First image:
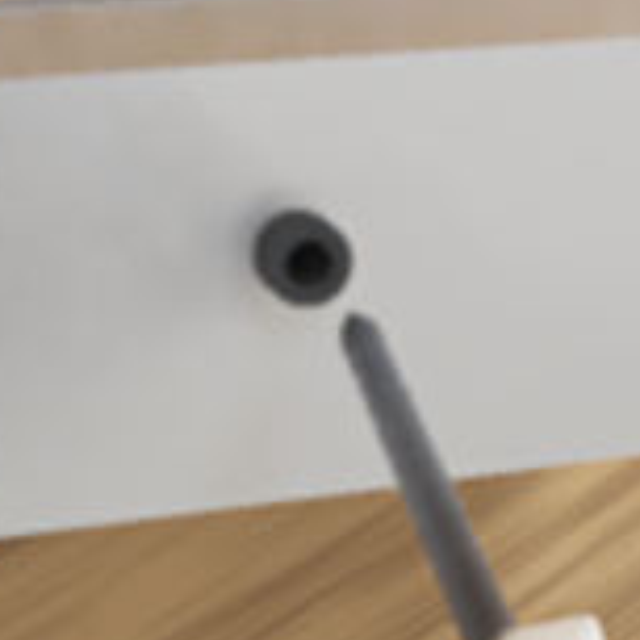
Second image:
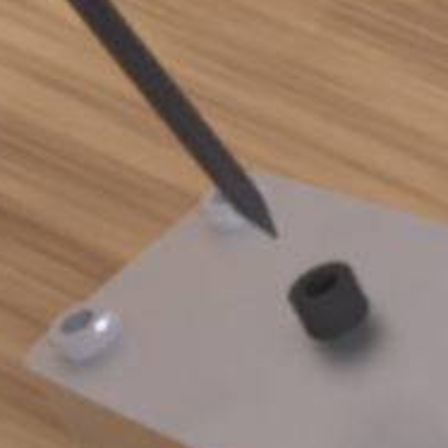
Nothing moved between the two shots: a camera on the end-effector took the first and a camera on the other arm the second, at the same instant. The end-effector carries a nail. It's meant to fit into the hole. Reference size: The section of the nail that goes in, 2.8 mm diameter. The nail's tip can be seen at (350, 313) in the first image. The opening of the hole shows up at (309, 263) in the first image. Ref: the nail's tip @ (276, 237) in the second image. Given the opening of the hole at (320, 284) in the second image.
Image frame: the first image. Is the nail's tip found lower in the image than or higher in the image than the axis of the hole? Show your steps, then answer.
Leading end at (350, 313), hole at (309, 263)
Gap along the axis ≈ 7.0 mm
Pushed straight in, it lands at (323, 290)
Its miss has a component of 27.9 px down in the image
Scale that way ≈ 14.49 px/mm
Offset = 27.9 / 14.49 = 1.9 mm
Answer: lower
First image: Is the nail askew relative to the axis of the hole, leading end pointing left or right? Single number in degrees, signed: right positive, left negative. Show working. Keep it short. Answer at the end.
Leading end at (350, 313)
30 mm back along its center line: (433, 504)
If it were straight, that would be at (493, 435)
The difference has a component of 58.7 px left
At about 17.82 px/mm, that's 58.7 / 17.82 = 3.3 mm
Its rear end leans asin(3.3 / 30) = 6° that way, so its leading end points right
Answer: +6
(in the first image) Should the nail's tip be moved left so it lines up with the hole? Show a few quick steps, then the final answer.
Leading end at (350, 313), hole at (309, 263)
Gap along the axis ≈ 7.0 mm
Pushed straight in, it lands at (323, 290)
Its miss has a component of 13.6 px right
Scale that way ≈ 14.49 px/mm
Offset = 13.6 / 14.49 = 0.9 mm
Answer: yes
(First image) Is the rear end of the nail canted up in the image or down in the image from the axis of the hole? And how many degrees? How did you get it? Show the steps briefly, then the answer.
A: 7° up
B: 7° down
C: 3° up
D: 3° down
Leading end at (350, 313)
30 mm back along its center line: (433, 504)
If it were straight, that would be at (493, 435)
The difference has a component of 65.0 px down in the image
At about 17.95 px/mm, that's 65.0 / 17.95 = 3.6 mm
Its rear end leans asin(3.6 / 30) = 7° that way, so its leading end points up in the image
Answer: B
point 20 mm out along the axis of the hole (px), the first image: (390, 331)
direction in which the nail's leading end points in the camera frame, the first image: [-0.25, -0.25, 0.94]
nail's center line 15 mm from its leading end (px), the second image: (171, 104)
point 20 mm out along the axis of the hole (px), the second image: (219, 97)
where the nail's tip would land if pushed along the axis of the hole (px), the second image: (310, 300)
